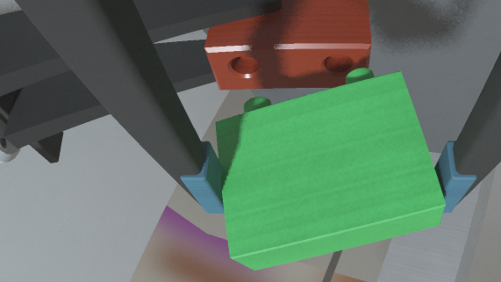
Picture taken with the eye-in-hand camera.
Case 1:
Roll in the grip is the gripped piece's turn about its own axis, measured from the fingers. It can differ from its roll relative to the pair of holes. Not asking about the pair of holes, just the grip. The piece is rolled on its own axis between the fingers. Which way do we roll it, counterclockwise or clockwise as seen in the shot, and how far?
Clockwise, 9.9°

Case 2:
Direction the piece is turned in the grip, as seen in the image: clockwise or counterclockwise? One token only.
counterclockwise

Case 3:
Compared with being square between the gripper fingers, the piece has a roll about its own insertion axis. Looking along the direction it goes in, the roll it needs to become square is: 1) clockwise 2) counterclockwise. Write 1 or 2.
1

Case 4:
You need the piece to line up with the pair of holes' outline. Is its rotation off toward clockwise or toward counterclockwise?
It's off toward counterclockwise.

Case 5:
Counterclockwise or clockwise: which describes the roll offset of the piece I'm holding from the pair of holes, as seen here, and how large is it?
Counterclockwise, 10.0°.

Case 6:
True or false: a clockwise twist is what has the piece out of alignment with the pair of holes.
False

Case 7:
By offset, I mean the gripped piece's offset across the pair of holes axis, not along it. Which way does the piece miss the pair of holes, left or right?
right

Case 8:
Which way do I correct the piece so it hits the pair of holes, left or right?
left

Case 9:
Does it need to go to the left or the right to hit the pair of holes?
left

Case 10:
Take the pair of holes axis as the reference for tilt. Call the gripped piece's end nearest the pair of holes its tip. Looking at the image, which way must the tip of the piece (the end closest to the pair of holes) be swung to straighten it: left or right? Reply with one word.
right

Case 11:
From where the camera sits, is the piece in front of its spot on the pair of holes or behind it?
in front

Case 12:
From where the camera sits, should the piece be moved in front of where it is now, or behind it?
behind
